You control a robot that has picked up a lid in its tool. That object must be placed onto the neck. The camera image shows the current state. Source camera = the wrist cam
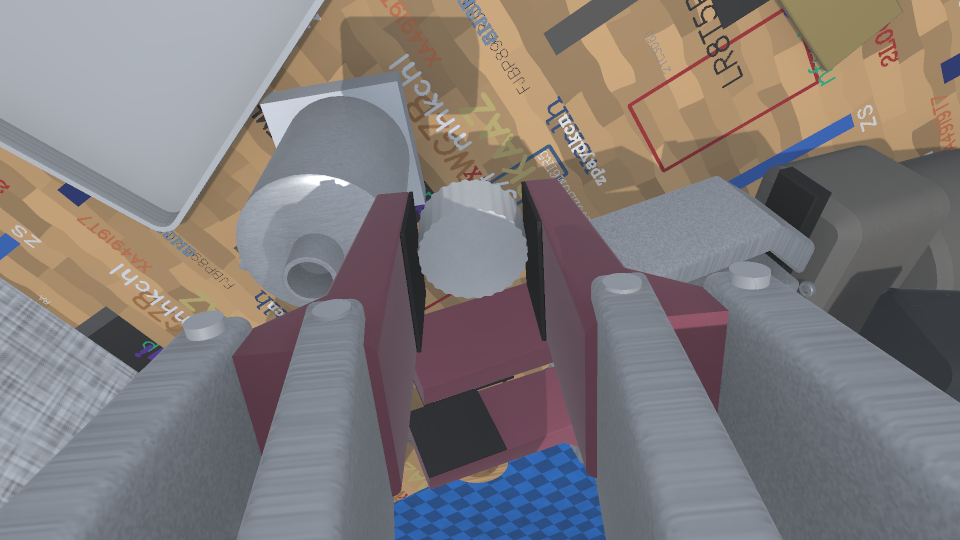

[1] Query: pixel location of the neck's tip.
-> (310,280)
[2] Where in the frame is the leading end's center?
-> (470,225)
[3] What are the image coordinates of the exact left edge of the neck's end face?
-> (281,276)
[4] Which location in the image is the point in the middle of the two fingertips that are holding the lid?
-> (471,239)
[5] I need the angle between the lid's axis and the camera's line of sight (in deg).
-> 33
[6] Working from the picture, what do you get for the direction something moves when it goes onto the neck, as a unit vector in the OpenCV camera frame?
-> [-0.05, -0.57, 0.82]
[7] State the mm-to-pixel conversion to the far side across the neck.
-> 2.7
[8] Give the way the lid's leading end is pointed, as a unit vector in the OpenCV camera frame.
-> [-0.05, -0.61, 0.79]
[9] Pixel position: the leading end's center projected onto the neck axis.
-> (286,358)
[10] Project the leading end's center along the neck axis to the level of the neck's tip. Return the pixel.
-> (465,161)
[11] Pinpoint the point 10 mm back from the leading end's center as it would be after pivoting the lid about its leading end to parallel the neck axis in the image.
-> (473,249)
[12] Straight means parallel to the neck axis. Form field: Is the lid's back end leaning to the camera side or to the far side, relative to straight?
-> The back end leans 3° to the far side.
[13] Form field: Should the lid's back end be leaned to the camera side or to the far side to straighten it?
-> The back end should be leaned 3° to the camera side.
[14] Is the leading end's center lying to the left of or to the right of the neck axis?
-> Right
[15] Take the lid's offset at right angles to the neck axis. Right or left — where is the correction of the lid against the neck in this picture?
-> Left
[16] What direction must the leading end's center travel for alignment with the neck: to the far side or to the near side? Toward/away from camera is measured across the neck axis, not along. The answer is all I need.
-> Far side
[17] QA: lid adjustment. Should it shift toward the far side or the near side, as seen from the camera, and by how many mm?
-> Far side, 46.5 mm
